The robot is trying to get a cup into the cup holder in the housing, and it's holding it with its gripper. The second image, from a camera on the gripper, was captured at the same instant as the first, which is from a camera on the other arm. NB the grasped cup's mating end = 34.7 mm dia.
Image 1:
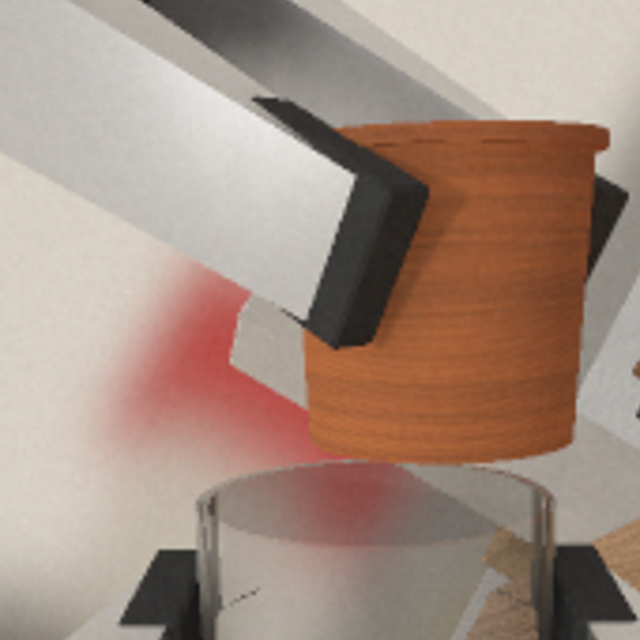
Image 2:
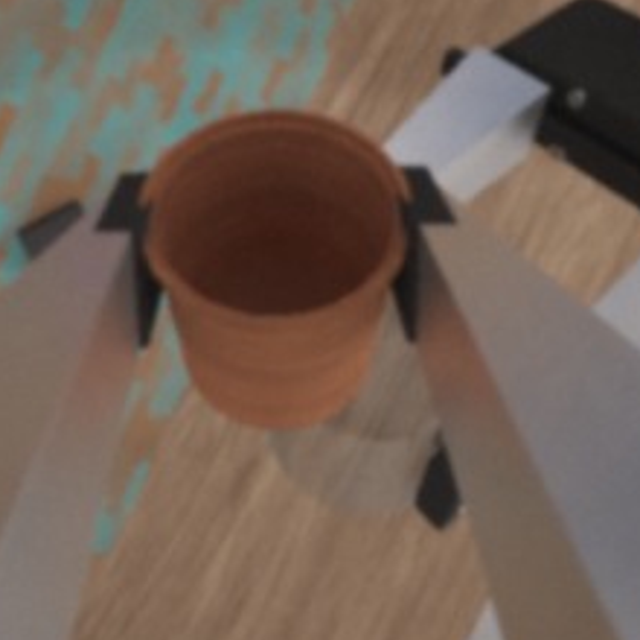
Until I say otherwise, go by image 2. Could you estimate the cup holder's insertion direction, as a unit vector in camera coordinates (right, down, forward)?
[0.02, 0.71, 0.70]

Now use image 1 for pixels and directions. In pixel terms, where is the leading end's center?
[440, 435]

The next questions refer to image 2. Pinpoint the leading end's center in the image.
[277, 336]

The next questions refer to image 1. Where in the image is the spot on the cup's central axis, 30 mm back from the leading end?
[440, 201]

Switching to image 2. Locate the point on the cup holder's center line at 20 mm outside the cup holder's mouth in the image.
[381, 266]

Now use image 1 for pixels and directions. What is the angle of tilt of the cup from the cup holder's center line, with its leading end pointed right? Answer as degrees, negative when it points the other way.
0

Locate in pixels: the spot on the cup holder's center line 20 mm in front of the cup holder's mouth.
[371, 327]

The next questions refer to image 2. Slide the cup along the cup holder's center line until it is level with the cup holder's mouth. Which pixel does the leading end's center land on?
[277, 348]

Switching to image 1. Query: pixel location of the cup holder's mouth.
[374, 497]

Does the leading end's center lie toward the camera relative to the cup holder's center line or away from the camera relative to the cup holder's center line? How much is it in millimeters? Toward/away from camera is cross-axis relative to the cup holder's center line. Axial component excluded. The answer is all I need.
away, 16 mm

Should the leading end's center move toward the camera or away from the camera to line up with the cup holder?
toward

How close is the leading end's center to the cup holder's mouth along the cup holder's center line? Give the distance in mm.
4 mm

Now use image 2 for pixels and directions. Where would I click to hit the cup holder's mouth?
[372, 329]

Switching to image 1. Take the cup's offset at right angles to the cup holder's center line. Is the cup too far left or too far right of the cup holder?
right

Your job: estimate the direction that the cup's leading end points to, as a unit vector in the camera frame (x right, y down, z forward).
[0.02, 0.97, 0.24]

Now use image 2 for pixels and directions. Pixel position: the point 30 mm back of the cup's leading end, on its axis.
[275, 234]

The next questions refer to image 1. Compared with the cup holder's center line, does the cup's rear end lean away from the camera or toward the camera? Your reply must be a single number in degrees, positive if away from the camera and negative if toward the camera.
0

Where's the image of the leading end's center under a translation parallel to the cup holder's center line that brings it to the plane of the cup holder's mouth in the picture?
[440, 466]
